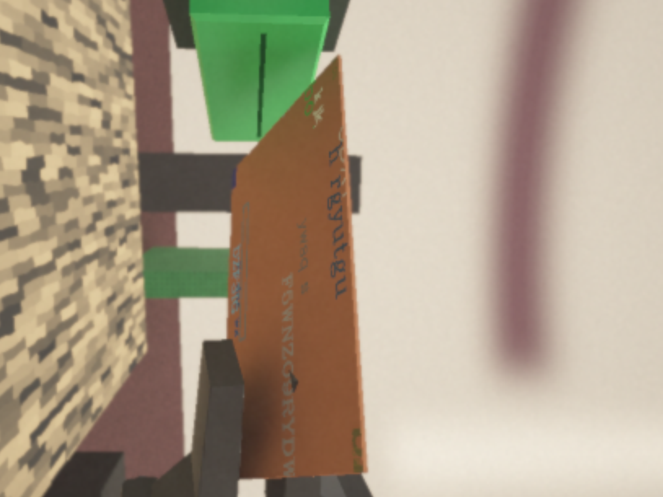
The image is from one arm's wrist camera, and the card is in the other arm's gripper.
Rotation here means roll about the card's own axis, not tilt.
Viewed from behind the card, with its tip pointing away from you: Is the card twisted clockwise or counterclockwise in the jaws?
clockwise
